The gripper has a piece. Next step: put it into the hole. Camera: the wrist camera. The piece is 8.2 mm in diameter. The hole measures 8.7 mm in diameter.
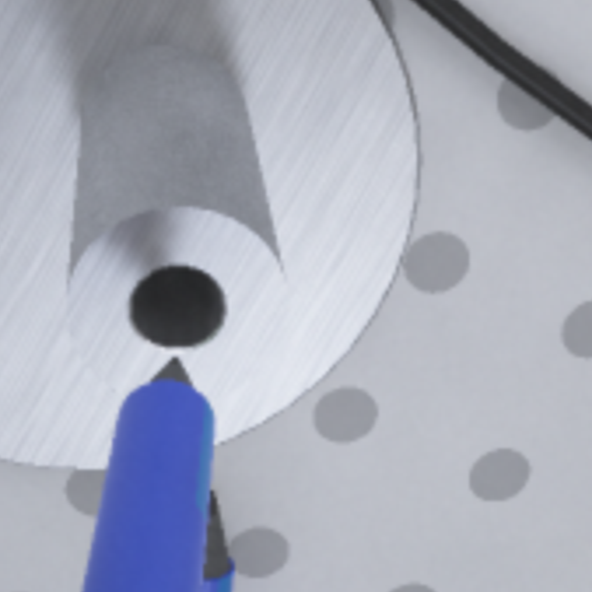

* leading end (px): [175, 360]
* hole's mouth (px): [177, 309]
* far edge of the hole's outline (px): [179, 350]
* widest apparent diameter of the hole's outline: 93 px
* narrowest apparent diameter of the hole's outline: 82 px
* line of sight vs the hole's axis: 26°
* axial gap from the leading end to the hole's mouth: 6.3 mm
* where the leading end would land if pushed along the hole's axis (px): [173, 329]
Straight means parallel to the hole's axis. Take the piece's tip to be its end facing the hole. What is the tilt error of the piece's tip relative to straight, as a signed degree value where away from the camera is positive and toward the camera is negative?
+2°
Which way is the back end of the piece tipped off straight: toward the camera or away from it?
The back end is tipped toward the camera.
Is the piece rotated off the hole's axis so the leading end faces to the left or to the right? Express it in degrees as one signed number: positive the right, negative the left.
+5
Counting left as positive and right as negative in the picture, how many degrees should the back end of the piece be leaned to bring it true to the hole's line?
-5°
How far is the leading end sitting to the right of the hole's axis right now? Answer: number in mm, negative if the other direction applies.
-0.5
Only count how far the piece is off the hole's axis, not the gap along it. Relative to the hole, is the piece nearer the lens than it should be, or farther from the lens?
Farther
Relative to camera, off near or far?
Far
